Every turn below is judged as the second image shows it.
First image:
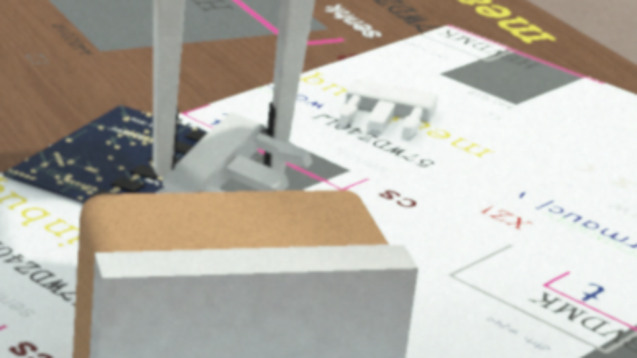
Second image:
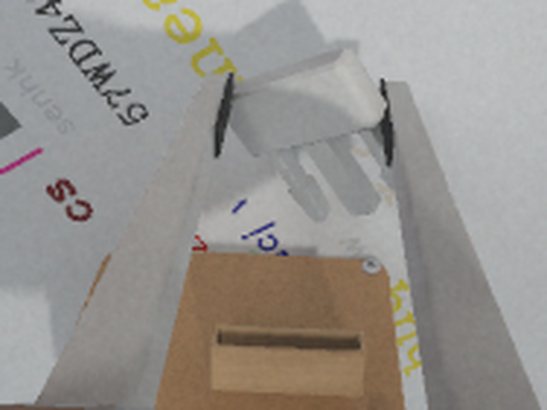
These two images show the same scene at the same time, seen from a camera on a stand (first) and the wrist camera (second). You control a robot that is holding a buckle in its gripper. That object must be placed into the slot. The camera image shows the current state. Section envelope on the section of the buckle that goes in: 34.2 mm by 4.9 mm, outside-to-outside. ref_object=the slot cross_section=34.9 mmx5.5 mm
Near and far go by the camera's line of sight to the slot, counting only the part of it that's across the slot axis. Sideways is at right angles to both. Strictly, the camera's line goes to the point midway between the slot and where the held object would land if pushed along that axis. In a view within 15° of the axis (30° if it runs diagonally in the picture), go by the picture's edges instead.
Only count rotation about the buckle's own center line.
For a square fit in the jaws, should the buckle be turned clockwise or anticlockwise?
Anticlockwise
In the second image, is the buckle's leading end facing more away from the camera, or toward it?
Away
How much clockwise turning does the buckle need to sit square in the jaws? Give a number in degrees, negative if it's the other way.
-29
